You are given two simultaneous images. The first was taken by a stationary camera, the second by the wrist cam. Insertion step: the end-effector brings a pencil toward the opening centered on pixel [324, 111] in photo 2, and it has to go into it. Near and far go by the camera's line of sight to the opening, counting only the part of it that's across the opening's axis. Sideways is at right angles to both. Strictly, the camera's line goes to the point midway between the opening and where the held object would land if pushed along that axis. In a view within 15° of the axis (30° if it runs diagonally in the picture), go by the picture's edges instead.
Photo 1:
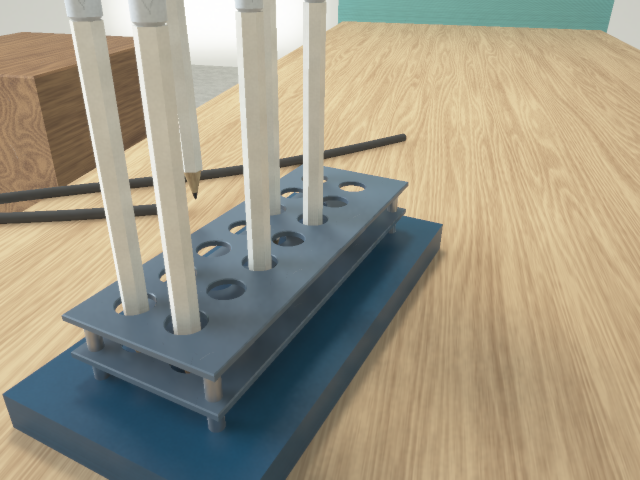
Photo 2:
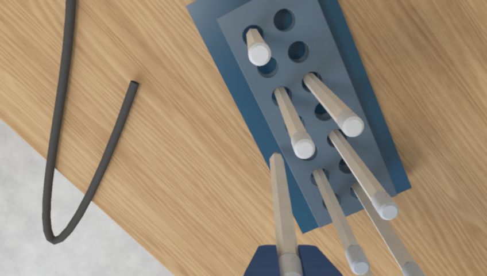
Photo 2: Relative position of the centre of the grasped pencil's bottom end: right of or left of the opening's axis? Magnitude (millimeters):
38.6 mm left
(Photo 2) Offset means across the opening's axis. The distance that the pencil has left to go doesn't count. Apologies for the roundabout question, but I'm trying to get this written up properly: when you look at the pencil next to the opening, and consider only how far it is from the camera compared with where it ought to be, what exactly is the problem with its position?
It's too far from the camera
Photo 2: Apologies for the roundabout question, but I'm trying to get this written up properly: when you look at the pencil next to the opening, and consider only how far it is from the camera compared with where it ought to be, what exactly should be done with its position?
Move it closer to the camera
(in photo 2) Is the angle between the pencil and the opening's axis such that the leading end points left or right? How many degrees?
2° right
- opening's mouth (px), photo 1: (288, 238)
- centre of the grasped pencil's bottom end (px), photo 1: (195, 198)
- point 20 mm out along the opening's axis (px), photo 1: (287, 191)
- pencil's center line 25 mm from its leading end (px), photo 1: (188, 137)
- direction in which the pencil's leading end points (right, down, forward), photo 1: [0.01, 0.90, 0.44]
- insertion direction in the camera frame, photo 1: [-0.01, 0.89, 0.46]
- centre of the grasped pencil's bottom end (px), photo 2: (275, 151)
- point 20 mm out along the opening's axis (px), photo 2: (331, 119)
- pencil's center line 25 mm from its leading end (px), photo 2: (277, 167)
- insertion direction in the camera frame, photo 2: [0.00, -0.32, 0.95]
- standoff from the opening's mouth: 11.3 mm
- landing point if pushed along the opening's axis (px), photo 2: (274, 145)
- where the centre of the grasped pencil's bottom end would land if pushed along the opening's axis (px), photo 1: (198, 224)
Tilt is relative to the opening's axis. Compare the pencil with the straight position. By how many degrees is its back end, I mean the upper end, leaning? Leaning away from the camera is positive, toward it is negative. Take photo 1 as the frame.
+2°
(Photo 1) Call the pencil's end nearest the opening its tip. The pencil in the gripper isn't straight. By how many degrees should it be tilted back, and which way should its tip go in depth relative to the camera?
2°, tip away from the camera
